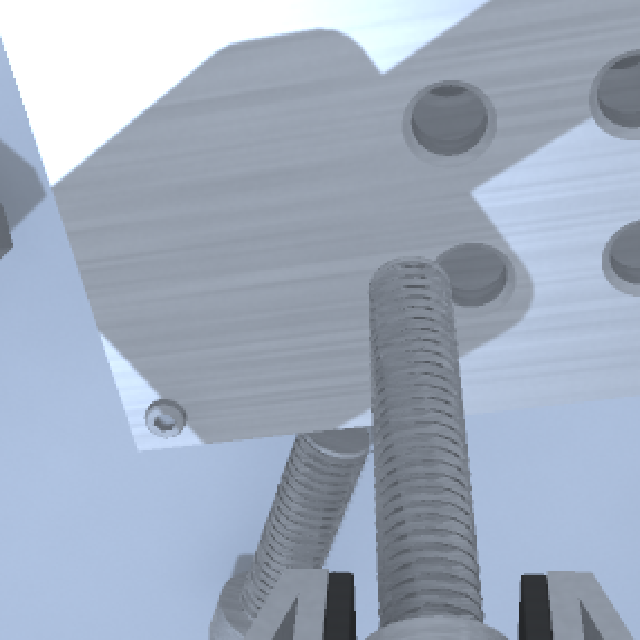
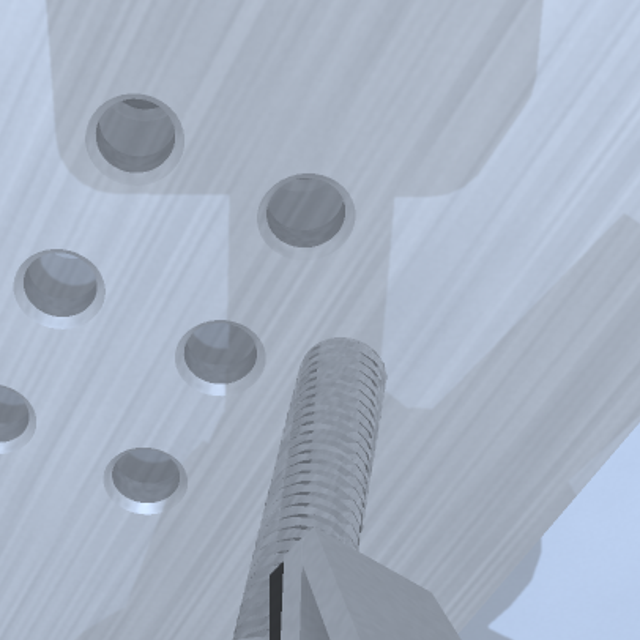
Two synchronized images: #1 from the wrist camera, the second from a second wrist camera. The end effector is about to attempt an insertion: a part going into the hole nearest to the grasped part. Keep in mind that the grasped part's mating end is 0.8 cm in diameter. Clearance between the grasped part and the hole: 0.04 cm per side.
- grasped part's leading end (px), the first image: (409, 286)
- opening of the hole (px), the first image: (449, 124)
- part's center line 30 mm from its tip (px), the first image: (425, 523)
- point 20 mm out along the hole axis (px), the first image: (451, 207)
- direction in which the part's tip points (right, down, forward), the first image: [0.04, -0.71, 0.70]
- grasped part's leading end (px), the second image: (342, 372)
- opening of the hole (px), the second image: (306, 217)
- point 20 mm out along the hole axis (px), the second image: (310, 311)
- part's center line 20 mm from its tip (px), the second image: (316, 500)
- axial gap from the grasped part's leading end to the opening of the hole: 36.0 mm
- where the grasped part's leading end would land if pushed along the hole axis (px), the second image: (329, 190)
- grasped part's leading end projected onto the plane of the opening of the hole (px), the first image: (413, 125)

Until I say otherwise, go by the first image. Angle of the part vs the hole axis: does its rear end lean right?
yes

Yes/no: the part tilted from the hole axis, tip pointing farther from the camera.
no

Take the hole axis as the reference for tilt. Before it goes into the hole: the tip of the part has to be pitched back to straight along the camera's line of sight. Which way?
Away from the lens

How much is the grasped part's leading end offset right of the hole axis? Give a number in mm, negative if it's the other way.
-4.1

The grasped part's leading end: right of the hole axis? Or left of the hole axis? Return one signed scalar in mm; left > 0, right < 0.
4.1

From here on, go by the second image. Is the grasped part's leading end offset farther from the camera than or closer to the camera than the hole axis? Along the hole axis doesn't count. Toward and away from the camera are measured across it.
closer

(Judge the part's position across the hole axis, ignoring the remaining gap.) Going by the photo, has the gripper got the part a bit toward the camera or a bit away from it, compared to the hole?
A bit toward the camera, 3.1 mm.

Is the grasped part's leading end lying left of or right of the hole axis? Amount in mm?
right, 2.7 mm
